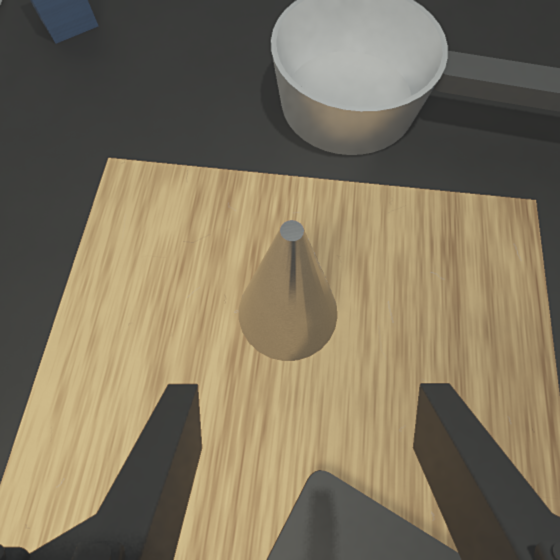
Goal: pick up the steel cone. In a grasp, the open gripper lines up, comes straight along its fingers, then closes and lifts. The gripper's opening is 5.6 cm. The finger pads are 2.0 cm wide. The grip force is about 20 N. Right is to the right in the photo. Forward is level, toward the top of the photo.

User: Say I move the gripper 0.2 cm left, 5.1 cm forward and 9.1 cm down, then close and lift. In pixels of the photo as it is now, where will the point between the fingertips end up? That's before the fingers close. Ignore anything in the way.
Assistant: (290, 325)

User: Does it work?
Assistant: No.

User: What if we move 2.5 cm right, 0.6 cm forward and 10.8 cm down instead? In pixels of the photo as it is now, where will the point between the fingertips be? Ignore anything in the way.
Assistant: (344, 424)

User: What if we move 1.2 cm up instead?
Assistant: (312, 412)

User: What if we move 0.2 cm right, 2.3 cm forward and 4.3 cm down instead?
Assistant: (305, 362)
